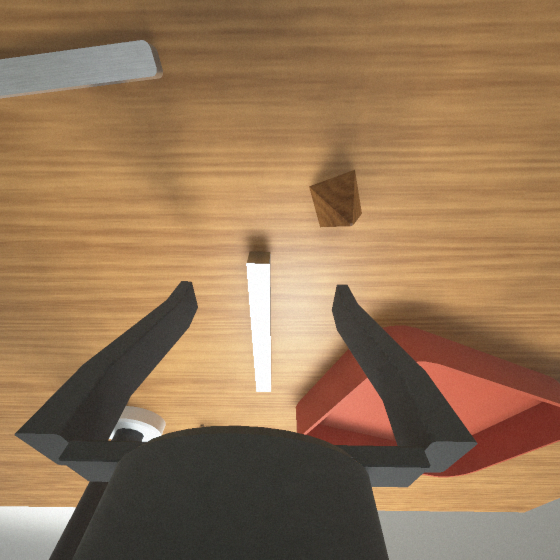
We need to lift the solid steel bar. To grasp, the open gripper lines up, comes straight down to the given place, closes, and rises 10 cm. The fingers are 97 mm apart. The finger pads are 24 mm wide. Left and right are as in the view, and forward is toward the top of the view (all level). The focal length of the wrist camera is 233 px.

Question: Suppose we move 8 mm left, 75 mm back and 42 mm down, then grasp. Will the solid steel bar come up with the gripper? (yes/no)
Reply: yes

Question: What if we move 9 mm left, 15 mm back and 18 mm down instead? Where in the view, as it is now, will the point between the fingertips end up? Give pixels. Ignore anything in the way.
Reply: [255, 297]

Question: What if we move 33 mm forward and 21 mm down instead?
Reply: [264, 240]

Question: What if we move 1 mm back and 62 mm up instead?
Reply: [256, 379]

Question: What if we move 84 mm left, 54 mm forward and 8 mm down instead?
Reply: [121, 217]
